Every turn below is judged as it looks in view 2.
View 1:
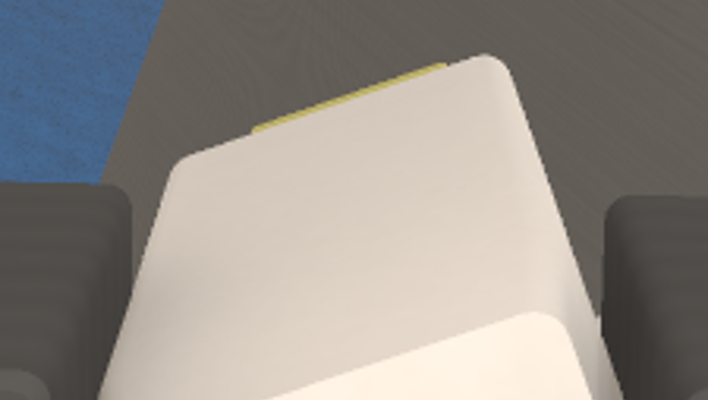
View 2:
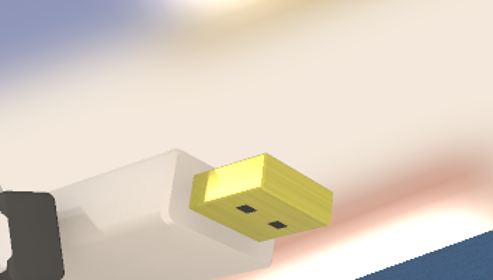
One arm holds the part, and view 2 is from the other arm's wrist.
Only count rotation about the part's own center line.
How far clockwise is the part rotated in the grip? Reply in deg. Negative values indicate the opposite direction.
21

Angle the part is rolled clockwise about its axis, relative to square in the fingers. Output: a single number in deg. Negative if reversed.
21

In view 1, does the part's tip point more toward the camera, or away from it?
away
